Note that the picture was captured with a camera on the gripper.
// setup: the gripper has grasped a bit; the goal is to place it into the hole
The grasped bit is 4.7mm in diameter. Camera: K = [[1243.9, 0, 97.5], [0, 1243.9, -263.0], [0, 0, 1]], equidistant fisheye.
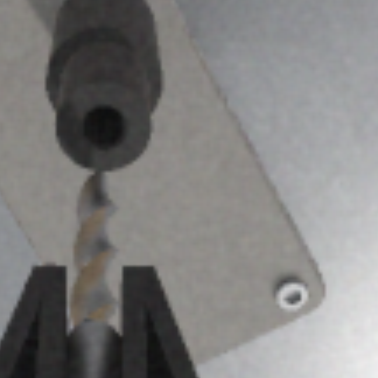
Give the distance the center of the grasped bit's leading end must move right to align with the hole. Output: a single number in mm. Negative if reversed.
0
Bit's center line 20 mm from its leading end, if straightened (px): (96, 260)
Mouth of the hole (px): (103, 127)
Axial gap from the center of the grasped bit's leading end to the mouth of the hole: 3 mm
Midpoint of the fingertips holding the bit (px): (94, 321)

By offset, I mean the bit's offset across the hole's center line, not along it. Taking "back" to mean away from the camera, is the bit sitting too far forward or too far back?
too far back

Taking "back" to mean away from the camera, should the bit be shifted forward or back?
forward
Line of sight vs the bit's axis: 22.2°
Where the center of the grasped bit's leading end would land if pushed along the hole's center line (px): (98, 177)
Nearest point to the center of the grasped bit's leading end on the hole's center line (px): (103, 136)
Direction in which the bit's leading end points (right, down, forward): [0.01, -0.02, 1.00]
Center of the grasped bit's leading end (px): (98, 187)
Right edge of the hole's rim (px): (124, 127)
